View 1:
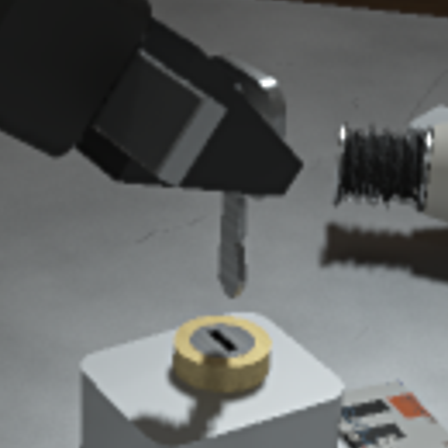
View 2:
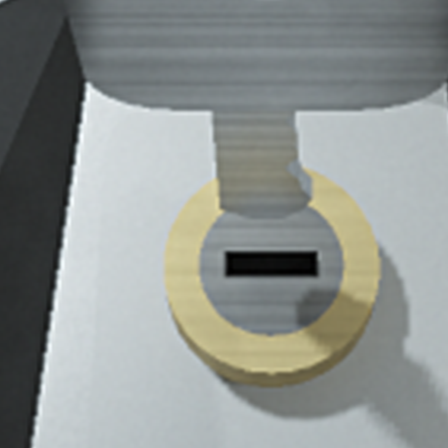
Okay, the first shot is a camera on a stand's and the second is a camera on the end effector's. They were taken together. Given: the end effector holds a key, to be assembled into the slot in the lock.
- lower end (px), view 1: (231, 294)
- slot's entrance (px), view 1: (222, 340)
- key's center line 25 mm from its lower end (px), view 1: (237, 195)
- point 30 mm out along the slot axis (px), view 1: (229, 224)
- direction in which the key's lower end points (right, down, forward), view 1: [0.06, 0.83, 0.55]
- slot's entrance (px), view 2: (271, 263)
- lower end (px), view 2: (266, 209)
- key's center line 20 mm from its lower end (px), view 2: (266, 131)
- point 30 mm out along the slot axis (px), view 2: (272, 159)
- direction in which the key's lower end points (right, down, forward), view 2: [0.00, 0.44, 0.90]
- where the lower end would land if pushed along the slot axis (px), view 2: (266, 245)
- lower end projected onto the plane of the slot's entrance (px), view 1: (228, 337)

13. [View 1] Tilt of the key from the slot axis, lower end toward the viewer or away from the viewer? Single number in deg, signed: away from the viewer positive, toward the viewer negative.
0

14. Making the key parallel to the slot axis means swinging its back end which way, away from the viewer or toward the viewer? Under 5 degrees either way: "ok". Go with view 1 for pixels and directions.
ok

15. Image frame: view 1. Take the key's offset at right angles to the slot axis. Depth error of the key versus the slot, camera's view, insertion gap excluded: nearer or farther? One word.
farther

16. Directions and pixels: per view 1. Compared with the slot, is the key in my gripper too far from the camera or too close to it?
It's too far from the camera.

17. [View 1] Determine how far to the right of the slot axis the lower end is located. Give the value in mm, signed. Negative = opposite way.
1.4

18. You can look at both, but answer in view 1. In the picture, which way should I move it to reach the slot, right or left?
left

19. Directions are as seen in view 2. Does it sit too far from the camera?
Yes.
